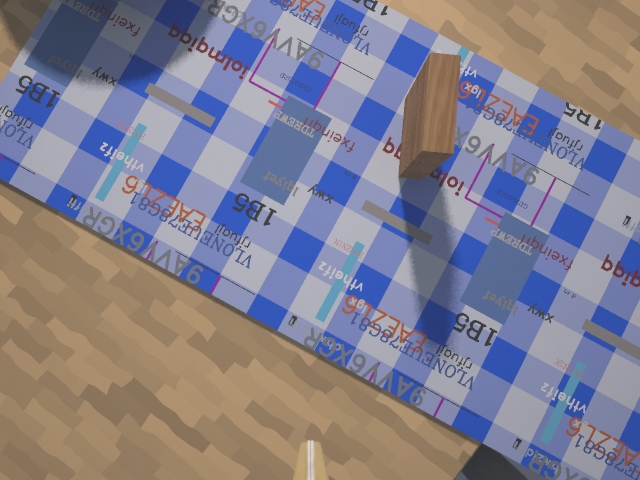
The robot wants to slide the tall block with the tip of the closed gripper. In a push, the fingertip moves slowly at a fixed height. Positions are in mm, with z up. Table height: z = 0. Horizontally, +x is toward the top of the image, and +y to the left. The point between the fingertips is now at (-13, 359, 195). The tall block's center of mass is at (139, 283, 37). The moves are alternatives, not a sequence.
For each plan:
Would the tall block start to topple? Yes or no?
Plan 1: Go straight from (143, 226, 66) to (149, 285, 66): Yes
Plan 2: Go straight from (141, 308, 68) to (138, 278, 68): Yes
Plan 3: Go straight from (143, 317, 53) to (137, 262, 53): Yes
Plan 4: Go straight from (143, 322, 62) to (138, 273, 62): Yes
